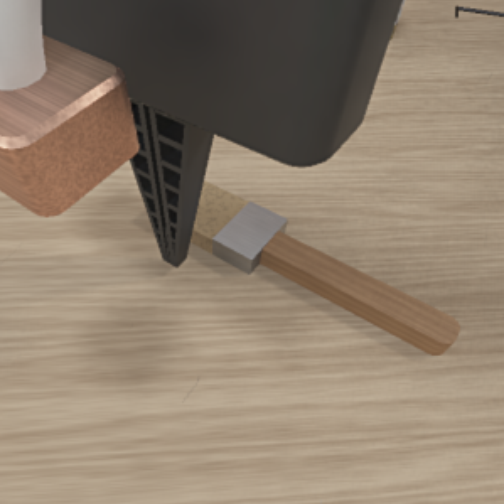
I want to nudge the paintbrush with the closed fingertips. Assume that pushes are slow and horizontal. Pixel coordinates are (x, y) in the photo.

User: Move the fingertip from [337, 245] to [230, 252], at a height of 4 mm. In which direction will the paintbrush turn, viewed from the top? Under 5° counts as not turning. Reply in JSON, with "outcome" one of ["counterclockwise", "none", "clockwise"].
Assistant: {"outcome": "none"}
